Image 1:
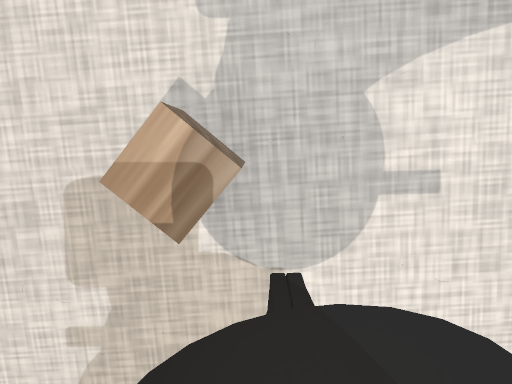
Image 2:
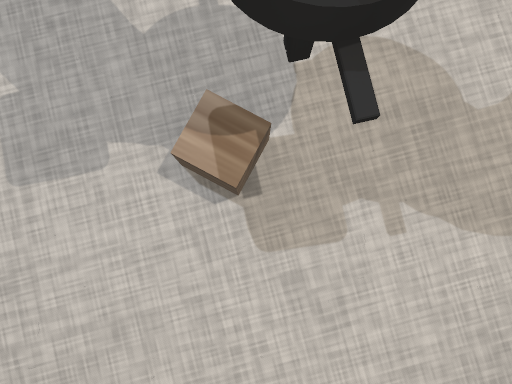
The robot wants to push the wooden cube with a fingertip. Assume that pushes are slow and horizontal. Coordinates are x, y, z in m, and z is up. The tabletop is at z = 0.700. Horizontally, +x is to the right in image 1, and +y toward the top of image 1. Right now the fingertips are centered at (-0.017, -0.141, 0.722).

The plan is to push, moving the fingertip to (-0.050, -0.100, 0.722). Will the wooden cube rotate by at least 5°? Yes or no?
No
